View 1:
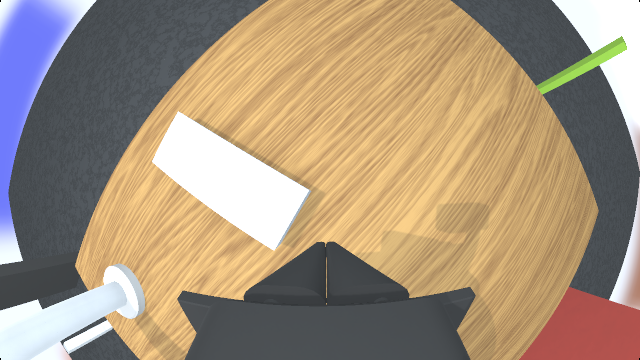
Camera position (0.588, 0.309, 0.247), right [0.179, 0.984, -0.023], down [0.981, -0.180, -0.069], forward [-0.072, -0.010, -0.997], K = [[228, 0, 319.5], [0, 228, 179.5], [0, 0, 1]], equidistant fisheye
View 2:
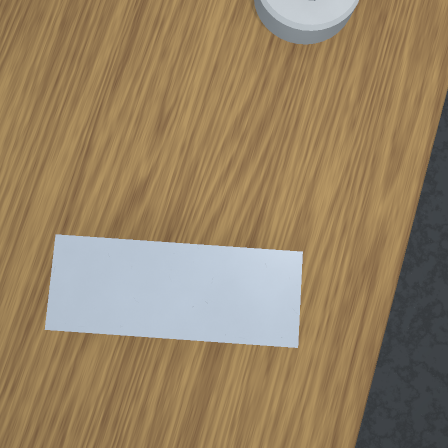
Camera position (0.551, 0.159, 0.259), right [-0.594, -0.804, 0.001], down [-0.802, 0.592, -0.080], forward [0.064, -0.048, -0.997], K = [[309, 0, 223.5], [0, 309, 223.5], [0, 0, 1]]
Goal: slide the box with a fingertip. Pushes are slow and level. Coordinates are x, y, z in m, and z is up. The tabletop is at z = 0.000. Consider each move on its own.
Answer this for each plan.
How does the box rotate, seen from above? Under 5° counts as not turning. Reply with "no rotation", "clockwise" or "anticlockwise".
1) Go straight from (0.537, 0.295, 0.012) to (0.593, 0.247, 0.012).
clockwise
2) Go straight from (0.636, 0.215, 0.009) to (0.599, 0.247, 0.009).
anticlockwise
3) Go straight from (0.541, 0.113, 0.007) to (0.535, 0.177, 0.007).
clockwise
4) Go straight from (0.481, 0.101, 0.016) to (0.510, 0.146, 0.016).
no rotation
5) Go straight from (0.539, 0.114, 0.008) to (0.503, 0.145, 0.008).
clockwise
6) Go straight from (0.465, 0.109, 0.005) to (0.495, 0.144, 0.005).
no rotation
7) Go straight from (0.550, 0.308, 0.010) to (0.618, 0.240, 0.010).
clockwise
